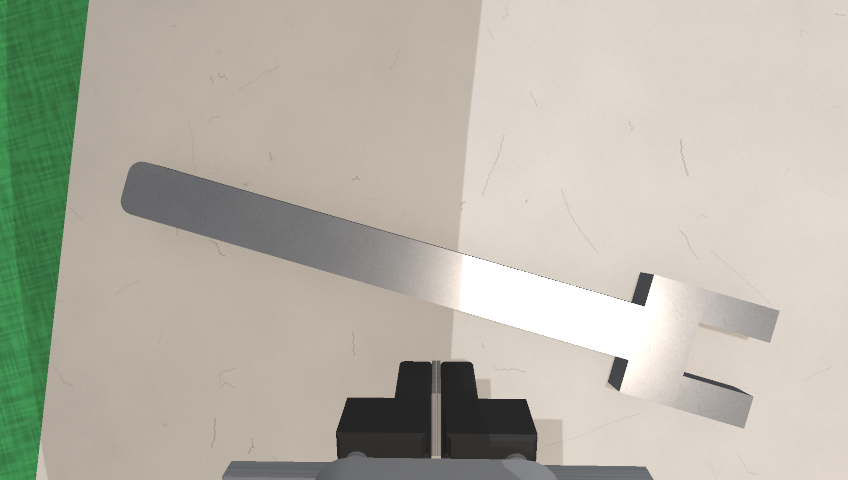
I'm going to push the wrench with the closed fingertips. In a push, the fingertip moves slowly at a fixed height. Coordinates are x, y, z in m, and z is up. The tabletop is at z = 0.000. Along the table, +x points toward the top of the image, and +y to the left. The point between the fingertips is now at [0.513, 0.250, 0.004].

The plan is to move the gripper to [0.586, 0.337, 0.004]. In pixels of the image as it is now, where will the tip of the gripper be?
[166, 160]

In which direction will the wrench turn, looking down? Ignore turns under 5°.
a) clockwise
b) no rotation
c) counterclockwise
a
